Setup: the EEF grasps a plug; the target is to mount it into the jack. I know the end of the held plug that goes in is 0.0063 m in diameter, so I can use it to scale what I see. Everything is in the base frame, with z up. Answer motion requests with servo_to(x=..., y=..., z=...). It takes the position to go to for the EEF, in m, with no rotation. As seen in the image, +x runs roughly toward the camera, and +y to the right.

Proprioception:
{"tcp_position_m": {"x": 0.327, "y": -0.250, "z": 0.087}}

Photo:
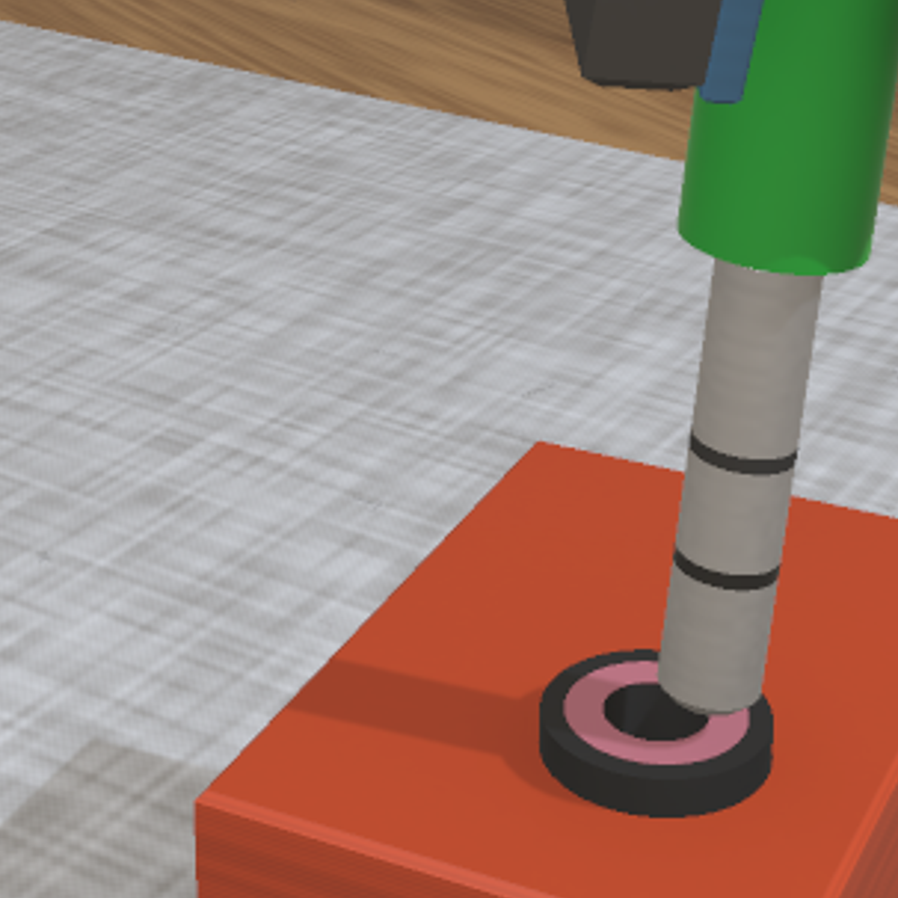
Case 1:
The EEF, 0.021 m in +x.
servo_to(x=0.348, y=-0.250, z=0.087)
